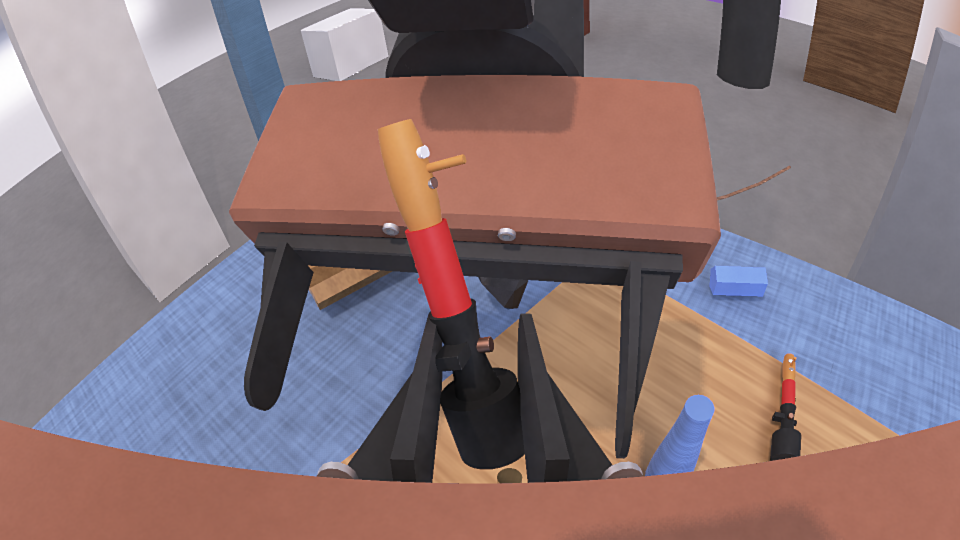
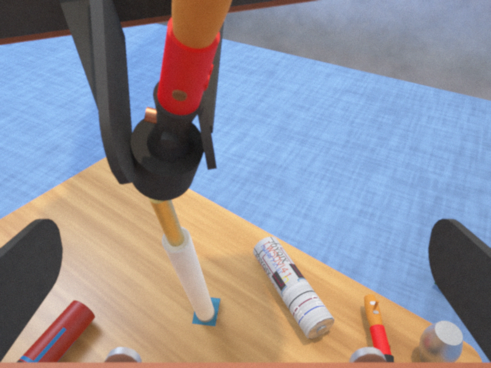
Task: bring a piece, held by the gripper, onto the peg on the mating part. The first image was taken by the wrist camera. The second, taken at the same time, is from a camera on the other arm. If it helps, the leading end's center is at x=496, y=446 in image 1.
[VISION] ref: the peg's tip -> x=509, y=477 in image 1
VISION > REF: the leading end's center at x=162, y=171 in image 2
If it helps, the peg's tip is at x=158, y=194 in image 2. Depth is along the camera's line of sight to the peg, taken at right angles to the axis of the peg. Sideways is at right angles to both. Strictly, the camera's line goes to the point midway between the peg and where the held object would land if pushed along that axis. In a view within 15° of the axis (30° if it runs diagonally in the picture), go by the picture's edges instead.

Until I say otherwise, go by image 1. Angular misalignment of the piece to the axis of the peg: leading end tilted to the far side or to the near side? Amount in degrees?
Near side, 9 degrees
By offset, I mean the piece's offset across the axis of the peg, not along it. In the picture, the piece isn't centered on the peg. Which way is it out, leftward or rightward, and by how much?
Leftward, 3 mm
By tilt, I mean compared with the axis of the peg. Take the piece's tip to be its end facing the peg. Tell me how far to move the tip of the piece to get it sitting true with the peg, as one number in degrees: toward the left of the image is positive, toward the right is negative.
16°
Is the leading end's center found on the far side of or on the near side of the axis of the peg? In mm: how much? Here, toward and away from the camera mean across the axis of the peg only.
0 mm
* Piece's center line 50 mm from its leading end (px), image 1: x=427, y=232
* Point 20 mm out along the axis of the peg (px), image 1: x=511, y=416
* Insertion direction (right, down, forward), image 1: [0.01, 0.90, 0.44]
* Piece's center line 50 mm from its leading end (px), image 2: x=192, y=38
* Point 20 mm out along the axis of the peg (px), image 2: x=142, y=154
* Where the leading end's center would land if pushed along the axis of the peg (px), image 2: x=169, y=192
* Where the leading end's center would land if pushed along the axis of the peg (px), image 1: x=496, y=477
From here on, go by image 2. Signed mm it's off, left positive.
-3 mm
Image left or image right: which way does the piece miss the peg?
Image right
